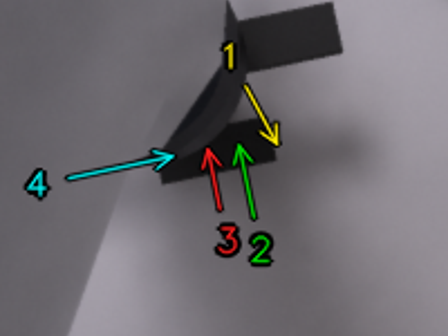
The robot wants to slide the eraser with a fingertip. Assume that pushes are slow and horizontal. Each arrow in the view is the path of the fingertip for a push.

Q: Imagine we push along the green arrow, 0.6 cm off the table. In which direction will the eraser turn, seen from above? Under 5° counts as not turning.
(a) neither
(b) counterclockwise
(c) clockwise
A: b
